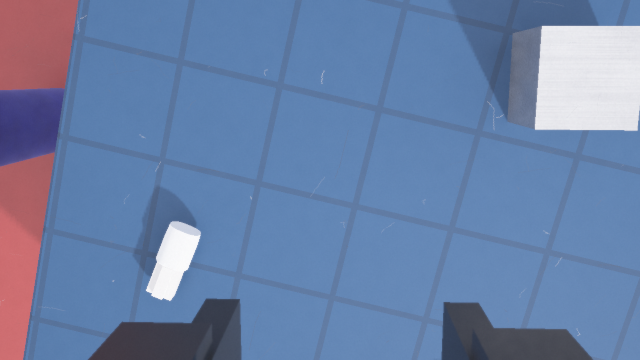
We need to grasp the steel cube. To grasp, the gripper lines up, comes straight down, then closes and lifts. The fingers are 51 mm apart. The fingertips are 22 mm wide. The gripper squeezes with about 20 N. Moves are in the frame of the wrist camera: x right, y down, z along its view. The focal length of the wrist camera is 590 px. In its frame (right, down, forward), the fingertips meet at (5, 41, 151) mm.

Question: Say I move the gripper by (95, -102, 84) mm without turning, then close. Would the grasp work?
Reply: Yes.
